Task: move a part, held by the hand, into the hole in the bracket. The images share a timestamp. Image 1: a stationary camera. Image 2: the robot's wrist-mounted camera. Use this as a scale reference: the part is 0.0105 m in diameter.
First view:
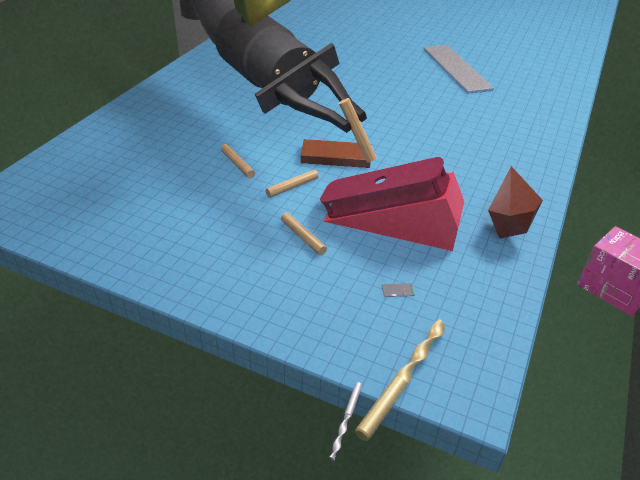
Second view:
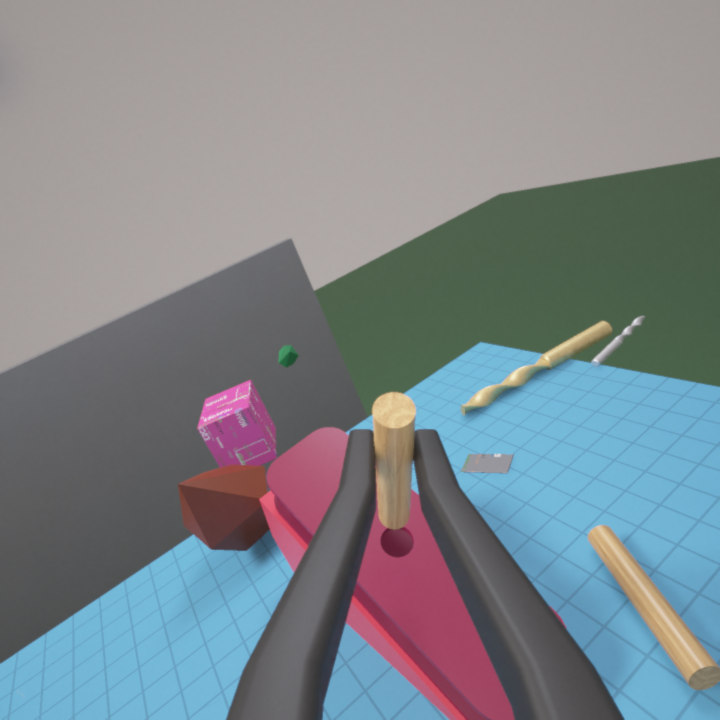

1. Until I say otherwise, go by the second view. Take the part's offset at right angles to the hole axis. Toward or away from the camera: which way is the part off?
Toward the camera
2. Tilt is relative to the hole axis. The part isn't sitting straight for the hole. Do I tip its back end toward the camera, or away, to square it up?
Away
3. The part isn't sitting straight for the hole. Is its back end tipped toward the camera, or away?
Toward
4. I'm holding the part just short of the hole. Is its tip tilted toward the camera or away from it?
Away from the camera.
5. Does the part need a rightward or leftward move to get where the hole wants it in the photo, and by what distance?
Rightward, 1.1 mm
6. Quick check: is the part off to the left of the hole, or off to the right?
It's off to the left.
